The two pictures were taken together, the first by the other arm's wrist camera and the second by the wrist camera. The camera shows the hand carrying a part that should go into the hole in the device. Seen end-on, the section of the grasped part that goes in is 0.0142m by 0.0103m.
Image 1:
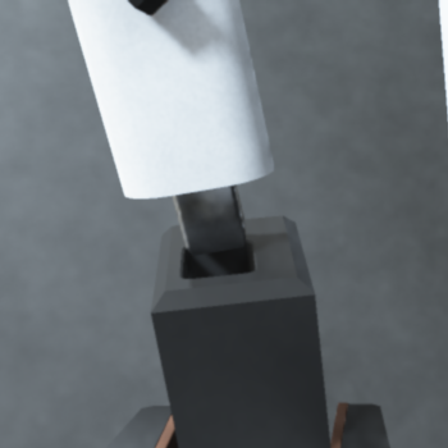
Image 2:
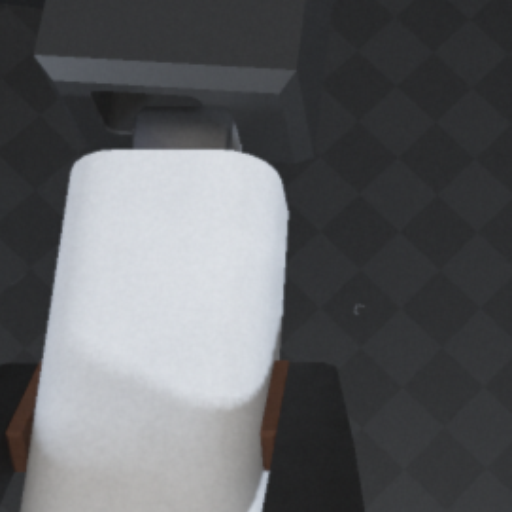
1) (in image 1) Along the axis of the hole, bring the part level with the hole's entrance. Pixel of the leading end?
(219, 246)
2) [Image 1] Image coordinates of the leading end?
(218, 241)
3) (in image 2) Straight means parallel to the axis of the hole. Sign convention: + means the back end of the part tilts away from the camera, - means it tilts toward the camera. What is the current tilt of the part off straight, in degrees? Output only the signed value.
-6
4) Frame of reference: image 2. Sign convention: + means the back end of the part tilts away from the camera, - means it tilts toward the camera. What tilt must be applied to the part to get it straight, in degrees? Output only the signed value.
+6
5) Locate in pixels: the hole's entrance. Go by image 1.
(218, 258)
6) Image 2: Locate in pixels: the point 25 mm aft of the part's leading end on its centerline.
(174, 275)
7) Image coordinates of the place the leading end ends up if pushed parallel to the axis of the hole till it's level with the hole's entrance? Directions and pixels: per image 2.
(191, 118)
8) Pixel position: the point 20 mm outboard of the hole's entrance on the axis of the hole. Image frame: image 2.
(129, 239)
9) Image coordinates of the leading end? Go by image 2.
(190, 124)
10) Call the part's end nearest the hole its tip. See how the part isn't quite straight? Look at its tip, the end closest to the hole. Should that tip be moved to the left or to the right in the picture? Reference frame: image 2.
Right
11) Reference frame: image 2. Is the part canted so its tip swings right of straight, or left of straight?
Left
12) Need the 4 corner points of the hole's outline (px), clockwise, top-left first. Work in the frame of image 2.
(87, 91), (197, 97), (212, 138), (107, 132)
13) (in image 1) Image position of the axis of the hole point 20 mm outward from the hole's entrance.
(200, 142)
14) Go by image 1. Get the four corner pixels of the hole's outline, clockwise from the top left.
(184, 246), (251, 239), (255, 271), (181, 279)
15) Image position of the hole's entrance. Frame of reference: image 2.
(151, 115)
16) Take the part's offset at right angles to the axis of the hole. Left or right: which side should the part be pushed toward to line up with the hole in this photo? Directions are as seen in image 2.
left
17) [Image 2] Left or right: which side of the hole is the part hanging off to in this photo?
right
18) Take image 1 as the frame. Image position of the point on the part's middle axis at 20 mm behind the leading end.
(190, 127)
